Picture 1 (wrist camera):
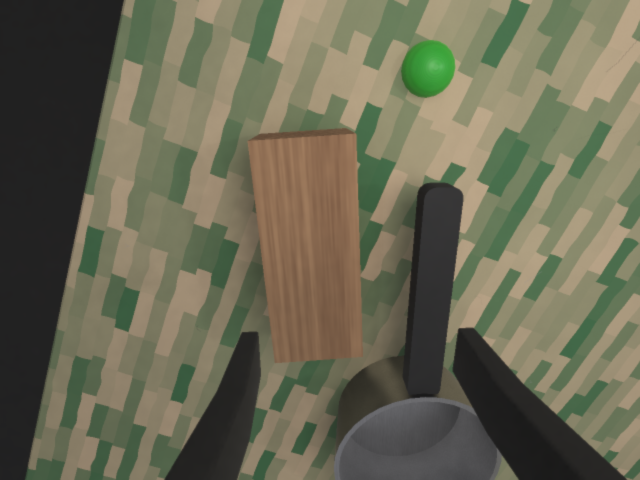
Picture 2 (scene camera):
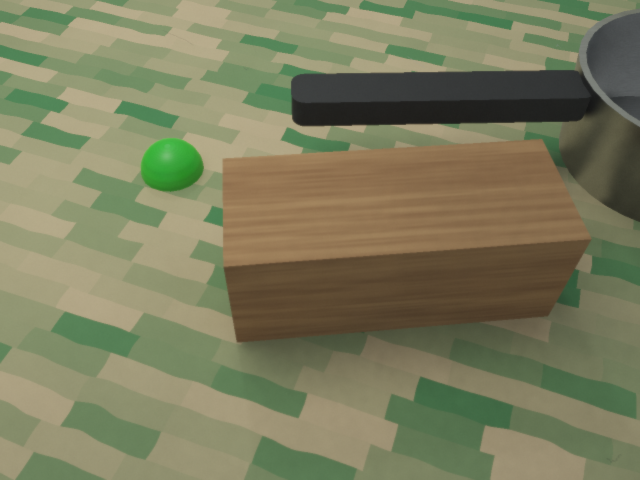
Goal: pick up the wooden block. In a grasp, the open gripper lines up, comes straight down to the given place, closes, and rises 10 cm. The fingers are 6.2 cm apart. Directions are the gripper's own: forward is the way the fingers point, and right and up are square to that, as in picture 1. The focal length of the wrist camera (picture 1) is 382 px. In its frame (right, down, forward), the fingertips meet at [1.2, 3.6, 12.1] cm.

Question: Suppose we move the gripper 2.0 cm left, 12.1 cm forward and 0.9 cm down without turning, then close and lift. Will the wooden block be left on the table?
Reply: Yes.

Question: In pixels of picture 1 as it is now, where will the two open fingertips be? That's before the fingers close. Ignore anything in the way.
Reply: [251, 247] and [351, 246]

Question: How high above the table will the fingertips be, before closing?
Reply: 3.2 cm

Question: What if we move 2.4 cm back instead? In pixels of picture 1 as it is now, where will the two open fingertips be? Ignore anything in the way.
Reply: [248, 413] and [489, 407]

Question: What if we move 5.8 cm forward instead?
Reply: [274, 277] and [409, 275]

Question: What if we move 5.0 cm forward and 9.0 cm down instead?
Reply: [280, 442] and [399, 439]

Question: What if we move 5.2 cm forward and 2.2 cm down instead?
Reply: [275, 326] and [409, 323]
